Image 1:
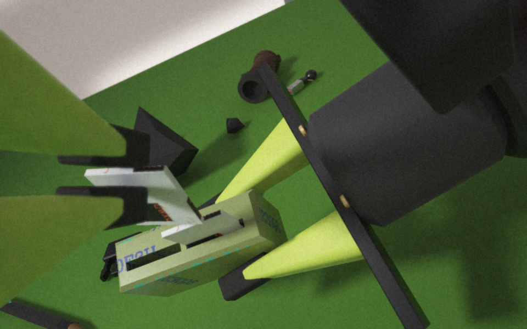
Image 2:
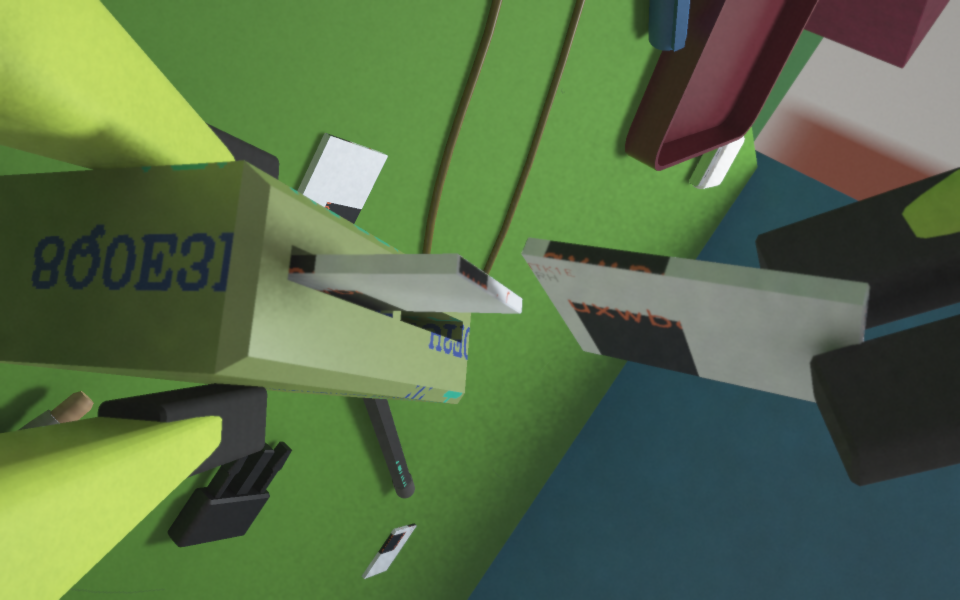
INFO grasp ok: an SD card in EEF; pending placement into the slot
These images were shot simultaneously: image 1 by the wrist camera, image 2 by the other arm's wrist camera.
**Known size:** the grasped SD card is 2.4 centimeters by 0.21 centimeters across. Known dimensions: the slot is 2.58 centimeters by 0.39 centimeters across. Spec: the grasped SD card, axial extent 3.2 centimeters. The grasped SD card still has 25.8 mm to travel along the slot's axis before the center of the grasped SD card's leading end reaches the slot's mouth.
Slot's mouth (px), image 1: (153, 257)
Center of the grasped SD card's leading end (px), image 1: (170, 222)
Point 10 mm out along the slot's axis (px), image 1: (138, 253)
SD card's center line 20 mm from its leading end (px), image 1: (143, 192)
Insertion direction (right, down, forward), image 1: [0.32, 0.35, 0.88]
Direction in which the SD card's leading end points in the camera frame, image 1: [0.19, 0.56, 0.80]
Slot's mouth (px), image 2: (435, 321)
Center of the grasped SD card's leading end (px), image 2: (557, 300)
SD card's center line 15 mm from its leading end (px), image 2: (683, 323)
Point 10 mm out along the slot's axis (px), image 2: (493, 322)
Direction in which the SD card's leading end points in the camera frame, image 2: [-0.84, -0.17, 0.51]
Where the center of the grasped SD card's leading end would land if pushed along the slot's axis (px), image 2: (364, 297)
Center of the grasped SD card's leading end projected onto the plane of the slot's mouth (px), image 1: (204, 235)

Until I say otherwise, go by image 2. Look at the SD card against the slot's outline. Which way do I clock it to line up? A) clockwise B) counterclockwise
B

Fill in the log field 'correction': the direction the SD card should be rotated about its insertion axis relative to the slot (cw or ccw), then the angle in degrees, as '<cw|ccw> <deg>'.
ccw 17

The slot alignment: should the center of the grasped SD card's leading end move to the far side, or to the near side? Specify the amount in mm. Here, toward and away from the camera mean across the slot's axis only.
23.9 mm to the far side

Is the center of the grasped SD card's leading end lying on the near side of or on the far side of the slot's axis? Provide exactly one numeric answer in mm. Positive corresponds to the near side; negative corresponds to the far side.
23.9

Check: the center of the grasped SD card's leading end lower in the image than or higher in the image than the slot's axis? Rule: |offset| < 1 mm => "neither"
Higher

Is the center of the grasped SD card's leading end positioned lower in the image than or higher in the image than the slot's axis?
Higher

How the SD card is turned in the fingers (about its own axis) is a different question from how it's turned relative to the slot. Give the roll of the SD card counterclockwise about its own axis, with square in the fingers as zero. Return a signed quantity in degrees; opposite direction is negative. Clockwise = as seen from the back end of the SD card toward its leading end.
4

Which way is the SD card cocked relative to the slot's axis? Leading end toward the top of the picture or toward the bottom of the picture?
Up

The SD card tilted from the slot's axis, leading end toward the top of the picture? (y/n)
Yes

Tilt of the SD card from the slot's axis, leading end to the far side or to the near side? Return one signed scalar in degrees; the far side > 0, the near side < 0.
12

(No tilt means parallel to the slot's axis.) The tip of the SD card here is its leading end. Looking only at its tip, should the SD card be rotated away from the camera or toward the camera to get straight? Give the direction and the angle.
Toward the camera, 12°

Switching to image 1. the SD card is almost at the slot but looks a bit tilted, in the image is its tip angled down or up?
its tip is angled down.

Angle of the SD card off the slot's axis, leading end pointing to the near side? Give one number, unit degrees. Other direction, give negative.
-3

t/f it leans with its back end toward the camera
true
